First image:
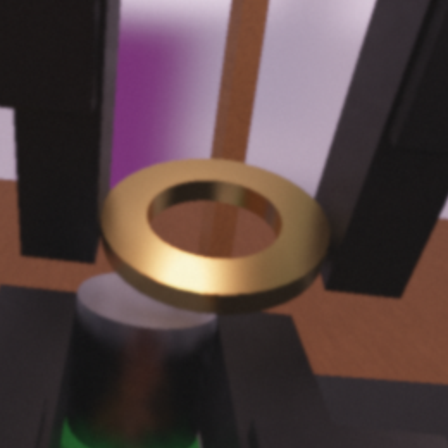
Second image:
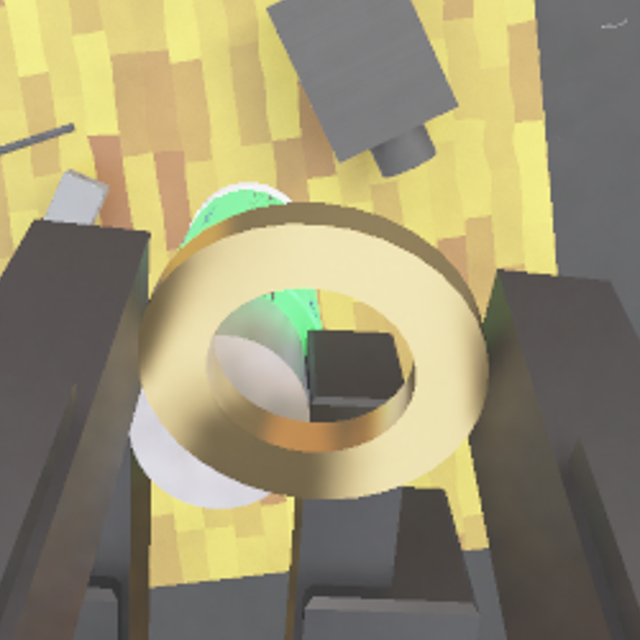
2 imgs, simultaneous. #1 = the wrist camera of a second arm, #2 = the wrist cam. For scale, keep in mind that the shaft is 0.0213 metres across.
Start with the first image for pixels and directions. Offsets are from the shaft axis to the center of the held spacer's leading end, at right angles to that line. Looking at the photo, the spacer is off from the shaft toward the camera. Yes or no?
No
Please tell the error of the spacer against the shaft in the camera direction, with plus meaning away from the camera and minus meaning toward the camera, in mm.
+13 mm
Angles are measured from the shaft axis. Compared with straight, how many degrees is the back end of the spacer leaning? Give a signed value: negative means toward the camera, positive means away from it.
-22°
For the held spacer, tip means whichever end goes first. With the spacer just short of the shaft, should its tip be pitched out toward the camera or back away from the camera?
Out toward the camera
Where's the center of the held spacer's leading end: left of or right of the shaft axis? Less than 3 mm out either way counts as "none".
right
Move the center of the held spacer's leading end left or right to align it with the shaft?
left
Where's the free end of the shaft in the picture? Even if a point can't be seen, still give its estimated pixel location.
(148, 297)
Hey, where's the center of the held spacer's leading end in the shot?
(211, 238)
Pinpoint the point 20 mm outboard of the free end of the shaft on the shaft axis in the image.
(165, 165)
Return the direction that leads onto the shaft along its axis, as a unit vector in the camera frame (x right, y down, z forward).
[-0.11, 0.95, 0.29]
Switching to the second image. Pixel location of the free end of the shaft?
(219, 423)
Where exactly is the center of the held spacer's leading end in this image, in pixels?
(313, 347)
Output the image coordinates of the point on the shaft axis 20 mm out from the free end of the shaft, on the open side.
(206, 507)
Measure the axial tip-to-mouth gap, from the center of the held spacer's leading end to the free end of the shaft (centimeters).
0.7 cm
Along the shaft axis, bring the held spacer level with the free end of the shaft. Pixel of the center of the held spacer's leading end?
(310, 328)
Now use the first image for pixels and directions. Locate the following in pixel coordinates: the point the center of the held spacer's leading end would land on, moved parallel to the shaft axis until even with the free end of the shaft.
(205, 276)
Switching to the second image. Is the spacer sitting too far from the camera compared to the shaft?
No
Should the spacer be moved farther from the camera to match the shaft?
Yes
